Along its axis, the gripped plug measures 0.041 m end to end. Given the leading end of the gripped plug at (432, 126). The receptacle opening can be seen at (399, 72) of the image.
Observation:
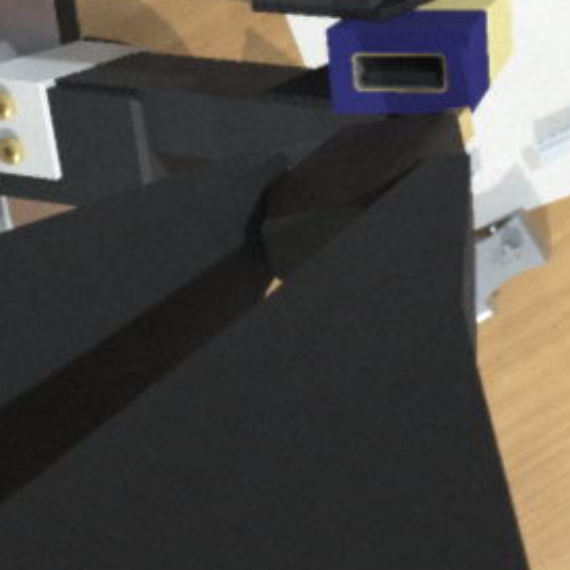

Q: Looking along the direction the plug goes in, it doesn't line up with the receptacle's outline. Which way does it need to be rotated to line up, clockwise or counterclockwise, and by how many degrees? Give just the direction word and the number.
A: clockwise 10

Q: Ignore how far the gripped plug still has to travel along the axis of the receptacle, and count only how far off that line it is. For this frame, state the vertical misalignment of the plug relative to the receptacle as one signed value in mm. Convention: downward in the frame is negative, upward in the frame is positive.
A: -8.1 mm

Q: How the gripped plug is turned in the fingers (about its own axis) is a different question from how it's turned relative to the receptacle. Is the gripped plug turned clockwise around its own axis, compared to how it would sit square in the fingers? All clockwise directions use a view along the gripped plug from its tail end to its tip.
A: No

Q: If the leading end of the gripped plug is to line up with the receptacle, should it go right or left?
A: Left

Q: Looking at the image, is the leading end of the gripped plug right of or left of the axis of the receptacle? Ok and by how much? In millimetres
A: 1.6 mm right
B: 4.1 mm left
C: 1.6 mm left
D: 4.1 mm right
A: D

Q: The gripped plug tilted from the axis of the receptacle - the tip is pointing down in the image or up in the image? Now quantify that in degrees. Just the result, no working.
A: 3° down

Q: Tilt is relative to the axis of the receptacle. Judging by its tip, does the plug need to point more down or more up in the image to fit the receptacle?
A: up

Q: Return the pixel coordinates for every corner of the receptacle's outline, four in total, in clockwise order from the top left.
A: (354, 55), (442, 56), (444, 89), (357, 88)

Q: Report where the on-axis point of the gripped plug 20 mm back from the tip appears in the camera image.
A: (386, 174)

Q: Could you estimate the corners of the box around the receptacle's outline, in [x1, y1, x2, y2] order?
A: [354, 55, 444, 89]

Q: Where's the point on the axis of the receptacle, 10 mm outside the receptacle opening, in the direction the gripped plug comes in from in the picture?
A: (377, 94)

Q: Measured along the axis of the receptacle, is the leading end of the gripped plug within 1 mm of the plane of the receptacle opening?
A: Yes

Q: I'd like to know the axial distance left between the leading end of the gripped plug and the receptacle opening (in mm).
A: 0.3

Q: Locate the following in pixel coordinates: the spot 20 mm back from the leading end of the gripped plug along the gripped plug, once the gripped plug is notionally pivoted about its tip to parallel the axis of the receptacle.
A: (390, 182)

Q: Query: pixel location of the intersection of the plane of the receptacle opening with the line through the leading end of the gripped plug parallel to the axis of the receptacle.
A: (433, 125)
